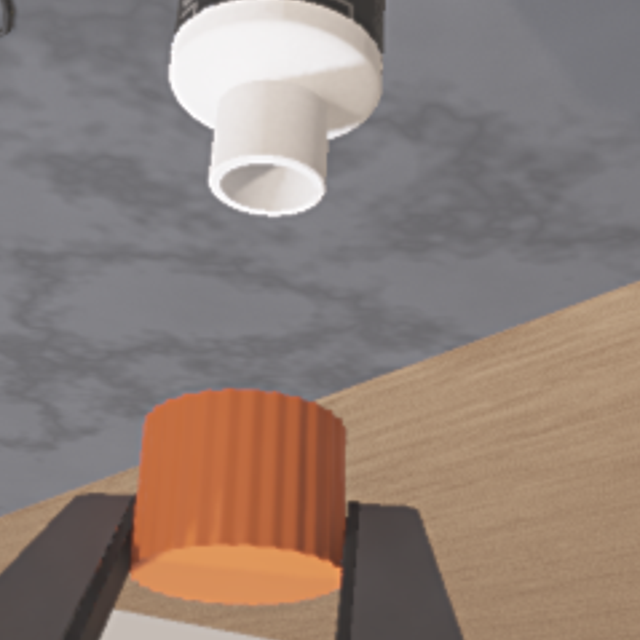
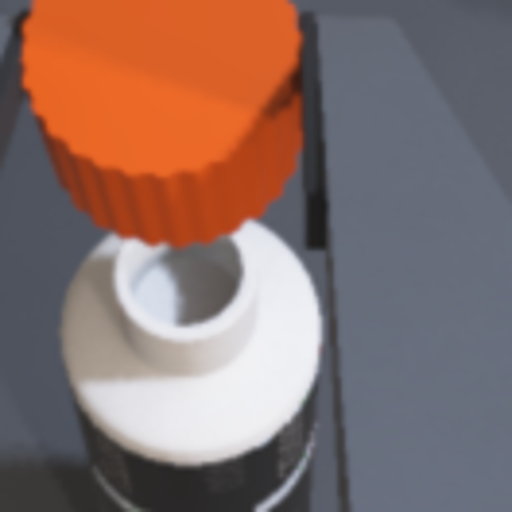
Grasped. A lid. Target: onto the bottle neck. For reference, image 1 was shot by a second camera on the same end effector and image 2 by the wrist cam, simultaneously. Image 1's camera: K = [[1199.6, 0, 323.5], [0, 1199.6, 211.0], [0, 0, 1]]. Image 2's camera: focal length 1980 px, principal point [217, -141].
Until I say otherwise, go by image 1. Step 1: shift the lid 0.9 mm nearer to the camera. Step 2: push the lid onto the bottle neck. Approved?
Not yet. Swing the lid's tail end 3° further from the camera, pivoting on its leading end. Then make that move, and slide it straight on.
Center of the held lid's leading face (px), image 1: [245, 429]
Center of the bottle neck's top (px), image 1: [267, 187]
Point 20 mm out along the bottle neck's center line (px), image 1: [253, 348]
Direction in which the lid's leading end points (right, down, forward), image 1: [0.01, -0.85, 0.53]
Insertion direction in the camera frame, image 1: [0.05, -0.87, 0.49]
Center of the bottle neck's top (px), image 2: [185, 270]
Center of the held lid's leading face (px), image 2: [175, 125]
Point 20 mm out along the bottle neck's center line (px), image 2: [176, 180]
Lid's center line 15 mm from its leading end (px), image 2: [160, 46]
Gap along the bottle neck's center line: 28.8 mm
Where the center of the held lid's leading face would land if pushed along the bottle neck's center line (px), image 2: [187, 261]
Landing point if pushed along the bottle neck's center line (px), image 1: [265, 191]
